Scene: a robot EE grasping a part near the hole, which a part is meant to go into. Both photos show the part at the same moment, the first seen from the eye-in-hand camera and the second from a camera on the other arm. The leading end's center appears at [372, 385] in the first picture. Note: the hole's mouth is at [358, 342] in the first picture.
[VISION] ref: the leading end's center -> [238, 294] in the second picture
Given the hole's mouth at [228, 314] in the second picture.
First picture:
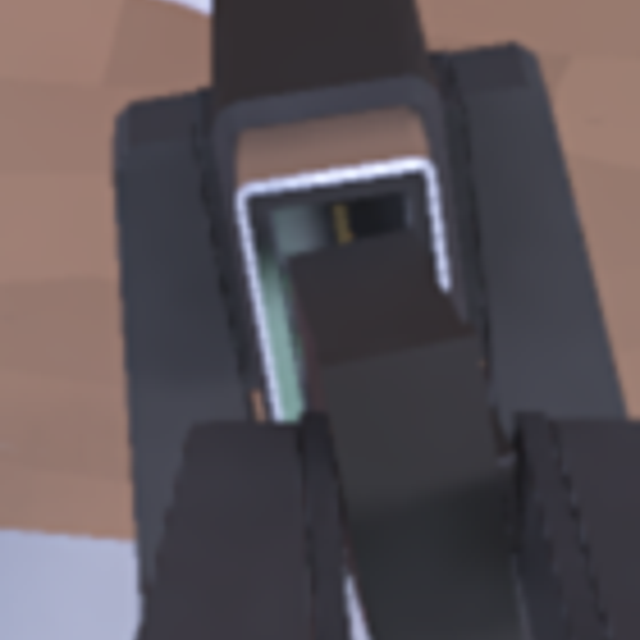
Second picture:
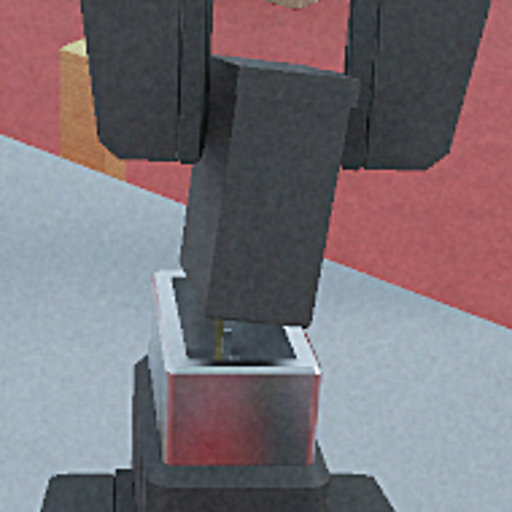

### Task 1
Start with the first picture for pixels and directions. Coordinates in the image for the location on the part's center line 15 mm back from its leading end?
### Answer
[415, 491]

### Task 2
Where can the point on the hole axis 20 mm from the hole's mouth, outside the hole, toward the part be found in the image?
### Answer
[382, 520]

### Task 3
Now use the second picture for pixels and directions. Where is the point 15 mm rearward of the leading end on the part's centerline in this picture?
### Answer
[266, 116]

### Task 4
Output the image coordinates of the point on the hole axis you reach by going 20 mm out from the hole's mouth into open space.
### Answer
[241, 82]

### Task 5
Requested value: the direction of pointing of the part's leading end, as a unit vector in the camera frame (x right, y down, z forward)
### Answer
[-0.11, 0.93, 0.35]

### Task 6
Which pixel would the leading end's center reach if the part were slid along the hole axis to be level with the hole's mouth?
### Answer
[236, 321]

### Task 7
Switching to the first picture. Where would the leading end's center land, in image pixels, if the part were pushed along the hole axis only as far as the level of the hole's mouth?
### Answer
[370, 364]

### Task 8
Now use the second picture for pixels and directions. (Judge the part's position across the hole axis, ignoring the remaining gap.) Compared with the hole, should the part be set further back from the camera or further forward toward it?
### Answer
Further back

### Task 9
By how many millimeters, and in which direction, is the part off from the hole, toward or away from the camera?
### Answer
2 mm toward the camera

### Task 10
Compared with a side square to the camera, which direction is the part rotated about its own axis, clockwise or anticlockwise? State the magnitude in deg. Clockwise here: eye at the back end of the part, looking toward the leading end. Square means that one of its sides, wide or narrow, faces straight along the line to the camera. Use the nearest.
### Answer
Anticlockwise, 10°

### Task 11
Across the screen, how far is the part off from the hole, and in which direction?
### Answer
1 mm to the right

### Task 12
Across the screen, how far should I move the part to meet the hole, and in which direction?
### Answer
1 mm to the left

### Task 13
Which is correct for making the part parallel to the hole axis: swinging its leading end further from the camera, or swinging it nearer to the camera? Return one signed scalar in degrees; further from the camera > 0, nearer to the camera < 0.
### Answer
7

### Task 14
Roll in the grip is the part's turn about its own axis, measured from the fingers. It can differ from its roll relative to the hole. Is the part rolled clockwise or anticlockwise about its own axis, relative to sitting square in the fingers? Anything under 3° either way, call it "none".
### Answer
Anticlockwise

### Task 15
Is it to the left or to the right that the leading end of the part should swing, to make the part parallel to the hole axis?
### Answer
Right

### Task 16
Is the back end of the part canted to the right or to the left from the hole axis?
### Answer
Right

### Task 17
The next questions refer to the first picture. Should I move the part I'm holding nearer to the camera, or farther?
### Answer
I should move it nearer.

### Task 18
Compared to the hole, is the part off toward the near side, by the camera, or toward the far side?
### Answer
Toward the far side, 2 mm.
